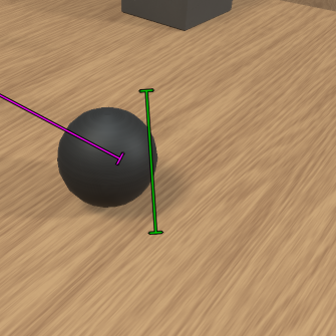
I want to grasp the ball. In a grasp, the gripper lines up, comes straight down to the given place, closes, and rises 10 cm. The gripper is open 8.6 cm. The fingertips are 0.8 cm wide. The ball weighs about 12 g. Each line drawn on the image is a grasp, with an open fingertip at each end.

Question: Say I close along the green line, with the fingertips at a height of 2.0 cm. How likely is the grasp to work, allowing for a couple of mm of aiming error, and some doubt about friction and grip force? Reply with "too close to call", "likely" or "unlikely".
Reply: unlikely
